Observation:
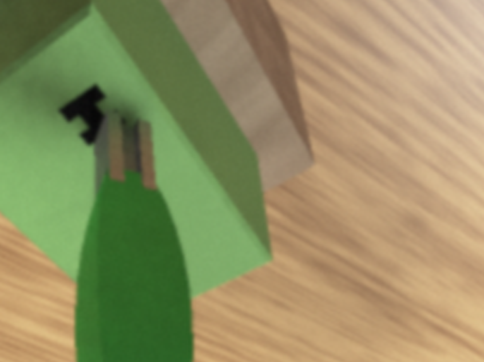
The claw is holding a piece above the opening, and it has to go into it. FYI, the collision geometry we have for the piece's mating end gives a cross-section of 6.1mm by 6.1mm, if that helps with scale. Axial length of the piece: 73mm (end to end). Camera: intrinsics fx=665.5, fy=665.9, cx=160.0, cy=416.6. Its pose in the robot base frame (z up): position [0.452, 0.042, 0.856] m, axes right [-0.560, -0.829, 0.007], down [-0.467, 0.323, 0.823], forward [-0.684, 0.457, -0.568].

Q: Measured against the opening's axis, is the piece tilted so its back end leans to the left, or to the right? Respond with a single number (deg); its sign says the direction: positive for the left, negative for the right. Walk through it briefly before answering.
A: Tip at (121, 132)
30 mm back along its center line: (131, 314)
If it were straight, that would be at (114, 291)
The difference has a component of 19.4 px to the right
At about 8.9 px/mm, that's 19.4 / 8.9 = 2.2 mm
Its back end leans asin(2.2 / 30) = 4° that way, so its tip points to the left
So: -4
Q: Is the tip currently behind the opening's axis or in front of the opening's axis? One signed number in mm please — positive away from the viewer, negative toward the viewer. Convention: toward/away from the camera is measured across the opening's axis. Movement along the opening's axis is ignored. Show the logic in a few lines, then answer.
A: Tip at (121, 132), opening at (92, 116)
Gap along the axis ≈ 1.4 mm
Pushed straight in, it lands at (122, 126)
Its miss has a component of 7.2 px away from the viewer
Scale that way ≈ 6.84 px/mm
Offset = 7.2 / 6.84 = 1.1 mm
So: 1.1
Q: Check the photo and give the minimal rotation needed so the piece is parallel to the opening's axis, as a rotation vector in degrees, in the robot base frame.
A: [2, 8, 0]
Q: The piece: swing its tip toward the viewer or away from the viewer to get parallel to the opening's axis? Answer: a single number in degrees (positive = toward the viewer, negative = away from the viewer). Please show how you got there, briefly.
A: Tip at (121, 132)
30 mm back along its center line: (131, 314)
If it were straight, that would be at (114, 291)
The difference has a component of 23.2 px away from the viewer
At about 6.3 px/mm, that's 23.2 / 6.3 = 3.7 mm
Its back end leans asin(3.7 / 30) = 7° that way, so its tip points toward the viewer
So: -7
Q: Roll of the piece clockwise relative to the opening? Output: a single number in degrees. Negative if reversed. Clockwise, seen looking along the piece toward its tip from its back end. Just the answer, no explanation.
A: -34
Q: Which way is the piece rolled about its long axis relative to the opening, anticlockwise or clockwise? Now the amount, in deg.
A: anticlockwise, 34°
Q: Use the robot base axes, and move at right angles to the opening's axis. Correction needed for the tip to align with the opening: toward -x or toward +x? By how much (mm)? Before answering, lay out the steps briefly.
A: Move to the right ≈ -4.1 mm, along [-0.66, -0.75, 0.00]
Move away from the viewer ≈ -1.1 mm, along [-0.75, 0.66, 0.00]
x: -4.1 × -0.66 + -1.1 × -0.75 = 3.5 mm
So: +x, 3.5 mm
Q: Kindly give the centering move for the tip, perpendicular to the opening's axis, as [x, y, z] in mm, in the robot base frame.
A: [3.5, 2.4, 0.0]
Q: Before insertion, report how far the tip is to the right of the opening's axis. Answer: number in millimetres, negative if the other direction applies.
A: 4.1
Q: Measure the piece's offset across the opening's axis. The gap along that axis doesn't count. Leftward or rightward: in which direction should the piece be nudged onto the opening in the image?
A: Leftward
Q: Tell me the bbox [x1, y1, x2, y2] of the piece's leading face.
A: [94, 109, 150, 154]
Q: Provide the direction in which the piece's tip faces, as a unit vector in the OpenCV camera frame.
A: [-0.06, -0.89, 0.45]
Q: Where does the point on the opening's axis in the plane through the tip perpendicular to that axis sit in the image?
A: (91, 122)
